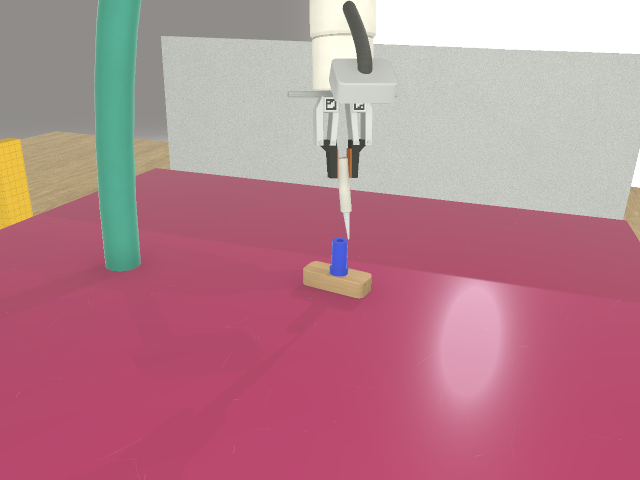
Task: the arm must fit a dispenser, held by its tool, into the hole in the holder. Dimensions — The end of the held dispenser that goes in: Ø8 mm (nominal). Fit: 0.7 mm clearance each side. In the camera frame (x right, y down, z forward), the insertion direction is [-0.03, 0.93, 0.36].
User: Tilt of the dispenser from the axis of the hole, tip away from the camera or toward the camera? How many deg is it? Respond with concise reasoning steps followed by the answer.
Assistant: If it were straight, the dispenser would be seen about 69° from end-on
It's seen about 73° from end-on
Its rear end leans 73 - 69 = 4° away from the camera, so its tip points toward the camera
=> toward, 4°

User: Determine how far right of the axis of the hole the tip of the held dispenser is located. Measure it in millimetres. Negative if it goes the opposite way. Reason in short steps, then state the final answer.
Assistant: Tip at (348, 239), hole at (340, 240)
Gap along the axis ≈ 2.5 mm
Pushed straight in, it lands at (348, 241)
Its miss has a component of 8.3 px right
Scale that way ≈ 0.83 px/mm
Offset = 8.3 / 0.83 = 10.0 mm
=> 10.0

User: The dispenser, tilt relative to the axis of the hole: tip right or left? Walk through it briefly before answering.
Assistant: Tip at (348, 239)
50 mm back along its center line: (345, 198)
If it were straight, that would be at (350, 199)
The difference has a component of 5.3 px left
At about 0.86 px/mm, that's 5.3 / 0.86 = 6.2 mm
Its rear end leans asin(6.2 / 50) = 7° that way, so its tip points right
=> right

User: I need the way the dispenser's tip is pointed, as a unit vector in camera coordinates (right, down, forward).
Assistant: [0.09, 0.95, 0.28]

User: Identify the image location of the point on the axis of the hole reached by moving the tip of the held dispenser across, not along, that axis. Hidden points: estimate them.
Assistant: (340, 238)
